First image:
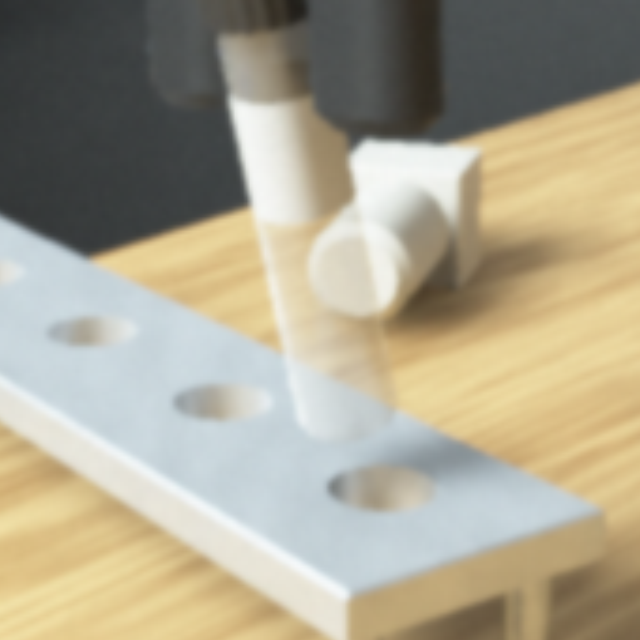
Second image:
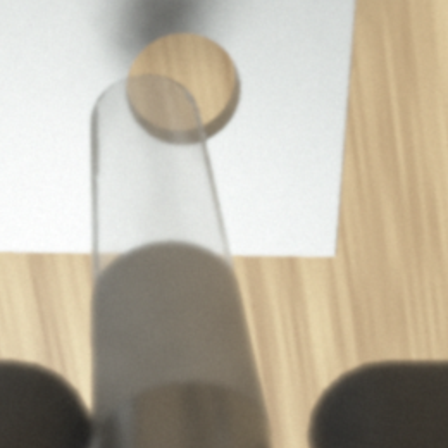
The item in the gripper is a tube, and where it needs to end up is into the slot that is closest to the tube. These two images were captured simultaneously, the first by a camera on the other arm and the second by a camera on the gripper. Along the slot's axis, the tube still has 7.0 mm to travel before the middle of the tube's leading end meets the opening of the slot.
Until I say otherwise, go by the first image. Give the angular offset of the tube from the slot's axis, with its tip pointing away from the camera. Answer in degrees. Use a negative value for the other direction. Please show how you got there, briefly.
If it were straight, the tube would be seen about 68° from end-on
It's seen about 58° from end-on
Its tail end leans 68 - 58 = 10° nearer to the camera, so its tip points further from the camera
Final answer: 10

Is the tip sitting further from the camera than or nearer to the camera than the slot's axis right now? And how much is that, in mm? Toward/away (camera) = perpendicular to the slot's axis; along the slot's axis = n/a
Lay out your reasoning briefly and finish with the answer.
The first image: tip at (349, 417), slot at (382, 488)
The second image: tip at (144, 118), slot at (183, 90)
Let g be the gap along the axis, d the offset away from the first image's camera, and s the offset to the right in the first image
s ≈ -3.5 mm
In the first image it looks 7.4 mm out along the axis: 0.91 g + 0.41 d = 7.4
In the second image it looks 1.6 mm out along the axis: 0.25 g - 0.8 d - 0.54 s = 1.6
Solving: g = 7.0 mm, d = 2.5 mm
Final answer: Further, 2.5 mm

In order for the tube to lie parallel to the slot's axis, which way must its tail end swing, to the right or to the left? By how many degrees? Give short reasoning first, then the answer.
Tip at (349, 417)
30 mm back along its center line: (298, 166)
If it were straight, that would be at (347, 145)
The difference has a component of 48.3 px to the left
At about 9.86 px/mm, that's 48.3 / 9.86 = 4.9 mm
Its tail end leans asin(4.9 / 30) = 9° that way, so its tip points to the right
Final answer: Right, 9°

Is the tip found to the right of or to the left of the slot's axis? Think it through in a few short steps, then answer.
Tip at (349, 417), slot at (382, 488)
Gap along the axis ≈ 7.0 mm
Pushed straight in, it lands at (349, 477)
Its miss has a component of 32.6 px to the left
Scale that way ≈ 9.45 px/mm
Offset = 32.6 / 9.45 = 3.4 mm
Final answer: Left
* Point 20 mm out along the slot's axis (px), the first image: (382, 309)
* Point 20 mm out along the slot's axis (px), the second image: (200, 149)
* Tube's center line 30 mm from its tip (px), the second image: (170, 338)
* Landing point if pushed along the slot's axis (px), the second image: (142, 100)

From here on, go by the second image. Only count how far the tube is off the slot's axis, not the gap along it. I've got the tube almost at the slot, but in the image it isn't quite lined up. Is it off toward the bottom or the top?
bottom

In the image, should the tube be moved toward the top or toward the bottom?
Top
